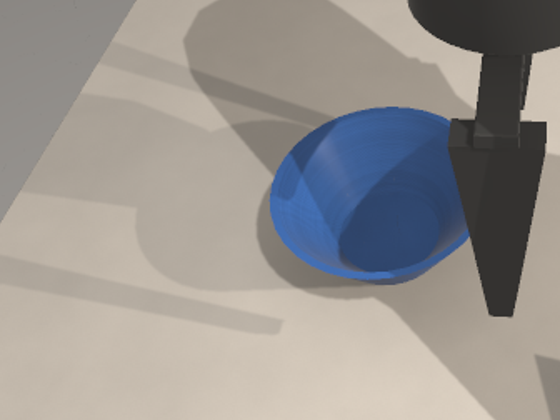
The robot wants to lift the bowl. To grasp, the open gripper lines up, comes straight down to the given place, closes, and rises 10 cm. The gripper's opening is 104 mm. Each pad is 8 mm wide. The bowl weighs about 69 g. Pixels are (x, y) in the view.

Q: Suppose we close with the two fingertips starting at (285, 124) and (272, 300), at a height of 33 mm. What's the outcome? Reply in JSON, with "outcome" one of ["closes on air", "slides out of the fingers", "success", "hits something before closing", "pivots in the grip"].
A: {"outcome": "slides out of the fingers"}
